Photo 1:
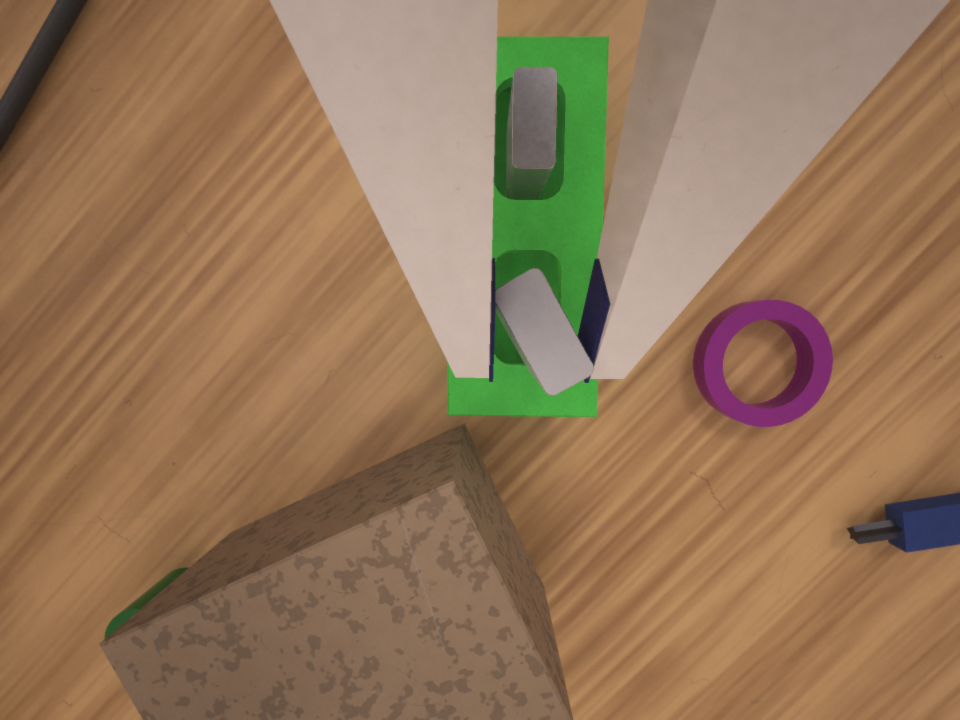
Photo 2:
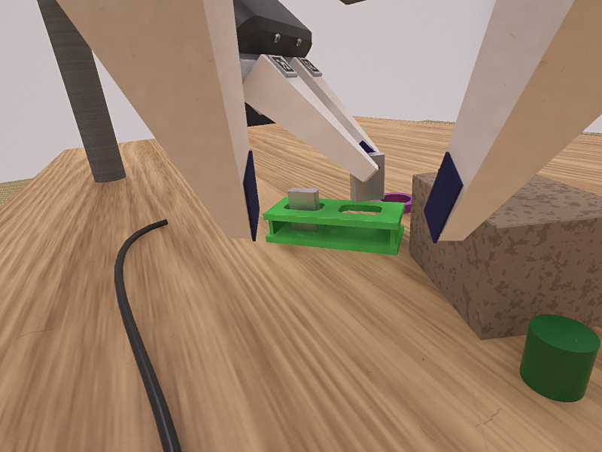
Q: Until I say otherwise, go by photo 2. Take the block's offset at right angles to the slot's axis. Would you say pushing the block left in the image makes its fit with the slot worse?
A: No

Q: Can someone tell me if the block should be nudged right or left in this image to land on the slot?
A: It should be nudged left.

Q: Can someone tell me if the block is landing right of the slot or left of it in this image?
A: It's landing right of it.

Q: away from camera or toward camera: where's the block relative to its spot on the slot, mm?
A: toward camera, 1.2 mm

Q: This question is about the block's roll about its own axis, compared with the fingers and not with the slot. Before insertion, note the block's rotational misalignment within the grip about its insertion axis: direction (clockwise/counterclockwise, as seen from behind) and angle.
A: Counterclockwise, 30°

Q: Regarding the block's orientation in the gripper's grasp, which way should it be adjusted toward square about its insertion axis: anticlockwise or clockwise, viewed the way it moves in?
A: Clockwise

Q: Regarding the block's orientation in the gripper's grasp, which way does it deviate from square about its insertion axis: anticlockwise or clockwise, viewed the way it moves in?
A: Anticlockwise

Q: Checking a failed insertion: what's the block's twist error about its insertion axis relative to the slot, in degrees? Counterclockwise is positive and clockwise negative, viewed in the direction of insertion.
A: 30°

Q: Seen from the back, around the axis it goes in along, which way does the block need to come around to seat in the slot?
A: Clockwise
